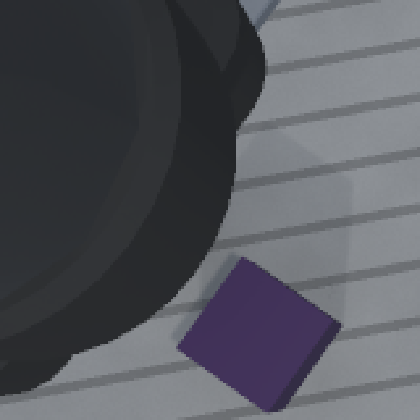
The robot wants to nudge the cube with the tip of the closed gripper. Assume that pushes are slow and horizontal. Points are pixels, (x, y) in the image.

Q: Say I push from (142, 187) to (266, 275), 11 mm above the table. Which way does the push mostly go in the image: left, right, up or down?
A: right

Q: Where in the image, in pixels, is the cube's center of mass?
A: (263, 336)

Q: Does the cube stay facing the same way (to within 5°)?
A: No.
